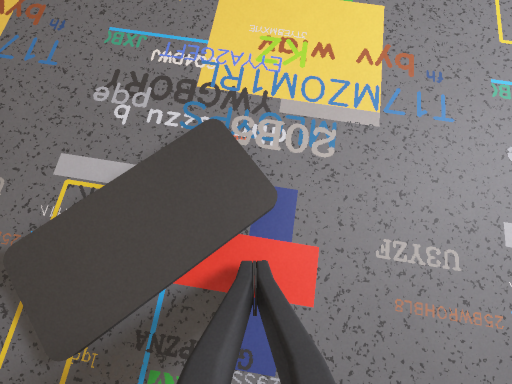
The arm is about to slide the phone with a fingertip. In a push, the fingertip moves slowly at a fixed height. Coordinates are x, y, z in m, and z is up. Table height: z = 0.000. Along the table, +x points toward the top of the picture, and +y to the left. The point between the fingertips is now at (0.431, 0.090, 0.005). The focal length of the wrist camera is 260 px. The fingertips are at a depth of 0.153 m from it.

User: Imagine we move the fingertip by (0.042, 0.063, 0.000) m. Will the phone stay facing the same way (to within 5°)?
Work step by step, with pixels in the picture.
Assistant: The push goes from (254, 273) to (154, 203).
In the picture, it goes mostly left.
The center of mass is at (148, 226).
The push's line passes above the center of mass.
Pushing left, above the center of mass, turns it counterclockwise.
Answer: No.

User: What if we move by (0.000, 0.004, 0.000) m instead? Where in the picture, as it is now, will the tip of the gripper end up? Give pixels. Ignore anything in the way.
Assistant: (248, 273)

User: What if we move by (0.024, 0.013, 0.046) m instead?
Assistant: (225, 221)
